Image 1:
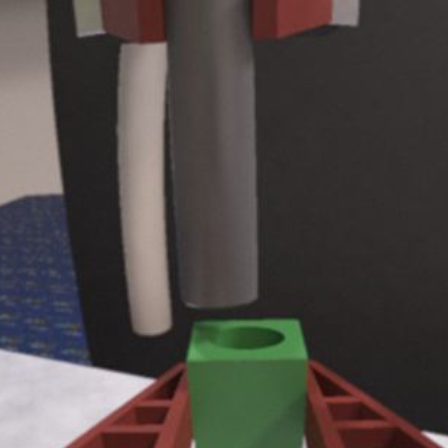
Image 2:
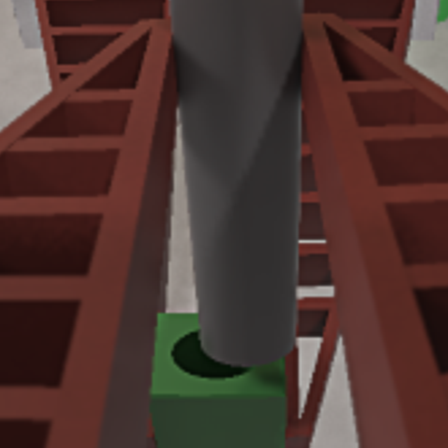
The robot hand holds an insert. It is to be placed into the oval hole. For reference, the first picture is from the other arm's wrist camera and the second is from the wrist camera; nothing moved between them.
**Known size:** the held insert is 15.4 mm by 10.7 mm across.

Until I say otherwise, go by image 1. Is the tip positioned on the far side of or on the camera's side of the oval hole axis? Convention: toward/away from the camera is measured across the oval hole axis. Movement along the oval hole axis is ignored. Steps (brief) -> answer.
Image 1: tip at (219, 300), oval hole at (246, 337)
Image 2: tip at (248, 342), oval hole at (217, 352)
Let g be the gap along the axis, d the offset away from image 1's camera, and s the offset to the right in image 1
s ≈ -5.2 mm
In image 1 it looks 7.7 mm out along the axis: 0.9 g + 0.43 d + 0.01 s = 7.7
In image 2 it looks 1.3 mm out along the axis: 0.58 g - 0.81 d + 0.04 s = 1.3
Solving: g = 7.1 mm, d = 3.2 mm
Answer: Far side
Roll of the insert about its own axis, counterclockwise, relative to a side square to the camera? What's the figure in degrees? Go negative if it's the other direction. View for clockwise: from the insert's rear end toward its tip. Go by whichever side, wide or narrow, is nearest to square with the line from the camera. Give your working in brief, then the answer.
Across its tip, its midline runs from (186, 301) to (253, 299)
Square to the camera, that would run from (186, 302) to (252, 299)
So it's rolled about 2° clockwise
Answer: -2
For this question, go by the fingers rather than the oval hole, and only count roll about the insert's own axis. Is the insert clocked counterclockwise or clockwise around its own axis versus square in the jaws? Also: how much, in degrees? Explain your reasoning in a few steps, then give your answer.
Across its tip, its midline runs from (186, 301) to (253, 299)
Square in the fingers, that would run from (186, 301) to (253, 299)
So it's rolled about 0°
Answer: 0 deg
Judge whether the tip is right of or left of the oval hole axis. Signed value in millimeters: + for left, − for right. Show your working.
Tip at (219, 300), oval hole at (246, 337)
Gap along the axis ≈ 7.1 mm
Pushed straight in, it lands at (220, 331)
Its miss has a component of 25.5 px left
Scale that way ≈ 4.87 px/mm
Offset = 25.5 / 4.87 = 5.2 mm
Answer: 5.2
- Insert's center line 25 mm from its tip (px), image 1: (214, 177)
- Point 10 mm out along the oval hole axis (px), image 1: (245, 291)
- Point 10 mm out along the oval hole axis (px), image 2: (214, 317)
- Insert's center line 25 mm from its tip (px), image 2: (244, 240)
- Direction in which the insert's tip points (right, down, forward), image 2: [0.04, 0.80, 0.60]
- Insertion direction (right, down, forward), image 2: [0.04, 0.80, 0.60]
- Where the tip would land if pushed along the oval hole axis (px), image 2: (249, 366)
